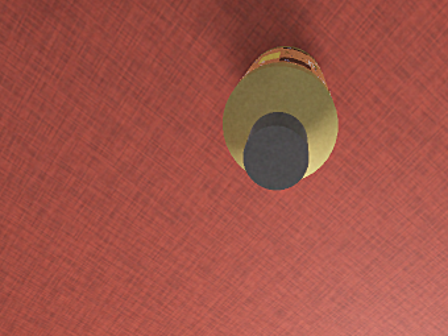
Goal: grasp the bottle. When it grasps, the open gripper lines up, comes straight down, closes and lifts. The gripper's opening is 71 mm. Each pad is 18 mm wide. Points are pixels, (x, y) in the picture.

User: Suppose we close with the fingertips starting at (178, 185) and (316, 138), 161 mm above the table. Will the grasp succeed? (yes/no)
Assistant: yes
